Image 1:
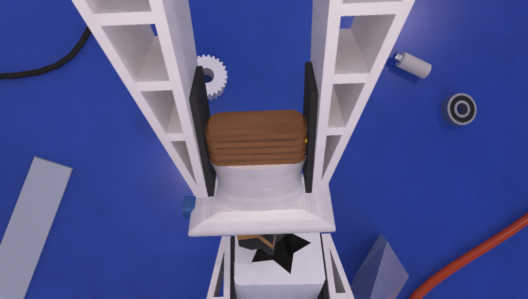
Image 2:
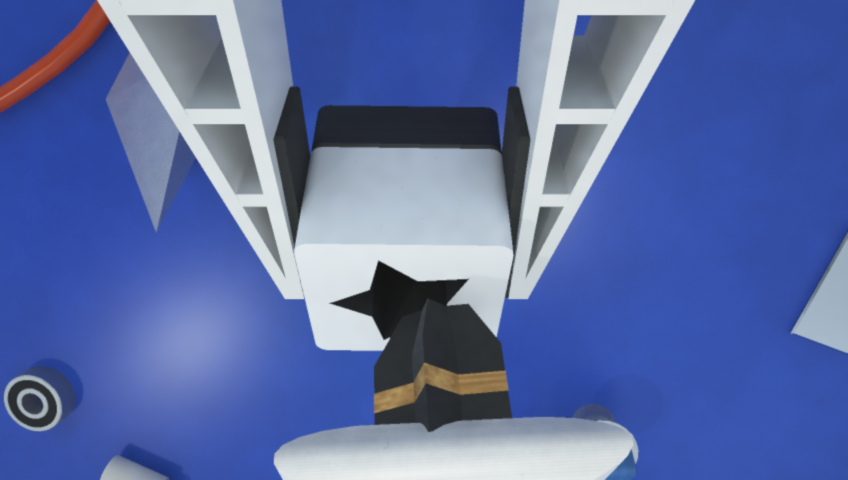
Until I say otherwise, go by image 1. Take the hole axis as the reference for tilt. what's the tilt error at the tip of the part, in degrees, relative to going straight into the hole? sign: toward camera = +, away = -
+2°

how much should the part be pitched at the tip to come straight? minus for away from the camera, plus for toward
-2°

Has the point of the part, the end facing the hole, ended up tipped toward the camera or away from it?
Toward the camera

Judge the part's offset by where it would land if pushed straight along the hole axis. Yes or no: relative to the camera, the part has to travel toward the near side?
No

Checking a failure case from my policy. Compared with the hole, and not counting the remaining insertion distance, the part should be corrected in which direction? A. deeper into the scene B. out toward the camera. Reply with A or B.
A

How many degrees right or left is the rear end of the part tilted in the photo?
4° left.

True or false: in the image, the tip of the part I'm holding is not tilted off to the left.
True

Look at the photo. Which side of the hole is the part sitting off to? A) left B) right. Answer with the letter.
A

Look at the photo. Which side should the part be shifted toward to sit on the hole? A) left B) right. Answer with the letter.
B

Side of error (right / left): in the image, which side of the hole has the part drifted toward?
Left
